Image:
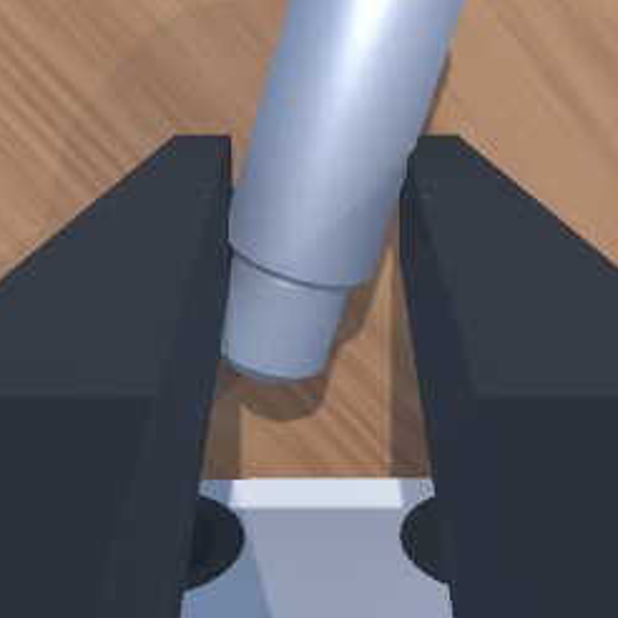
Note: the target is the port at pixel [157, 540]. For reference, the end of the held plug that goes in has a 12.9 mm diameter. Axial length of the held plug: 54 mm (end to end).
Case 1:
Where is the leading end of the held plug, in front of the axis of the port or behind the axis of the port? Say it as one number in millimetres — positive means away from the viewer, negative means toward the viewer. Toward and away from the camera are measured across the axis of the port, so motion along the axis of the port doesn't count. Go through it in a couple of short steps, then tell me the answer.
Tip at (263, 361), port at (157, 540)
Gap along the axis ≈ 16.7 mm
Pushed straight in, it lands at (265, 491)
Its miss has a component of 43.0 px away from the viewer
Scale that way ≈ 5.25 px/mm
Offset = 43.0 / 5.25 = 8.2 mm
=> +8.2
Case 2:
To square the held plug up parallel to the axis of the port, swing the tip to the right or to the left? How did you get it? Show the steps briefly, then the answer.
Tip at (263, 361)
30 mm back along its center line: (342, 109)
If it were straight, that would be at (259, 97)
The difference has a component of 82.1 px to the right
At about 9.77 px/mm, that's 82.1 / 9.77 = 8.4 mm
Its back end leans asin(8.4 / 30) = 16° that way, so its tip points to the left
=> right
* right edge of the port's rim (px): (219, 536)
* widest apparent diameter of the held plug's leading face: 81 px
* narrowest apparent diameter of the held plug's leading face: 37 px
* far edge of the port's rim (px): (158, 505)
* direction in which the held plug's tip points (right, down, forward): [-0.28, 0.90, 0.32]
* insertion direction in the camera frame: [0.00, 0.94, 0.34]
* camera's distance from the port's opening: 13.5 cm
